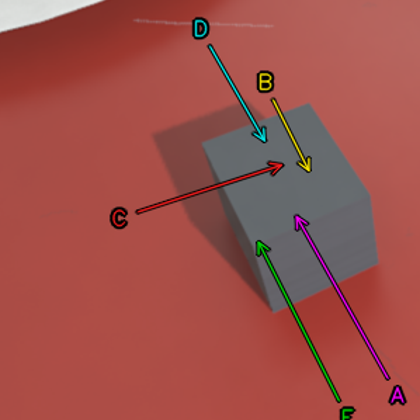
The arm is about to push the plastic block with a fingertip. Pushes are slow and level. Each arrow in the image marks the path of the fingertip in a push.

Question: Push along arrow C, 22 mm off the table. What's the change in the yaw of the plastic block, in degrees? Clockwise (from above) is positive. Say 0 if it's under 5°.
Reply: 37
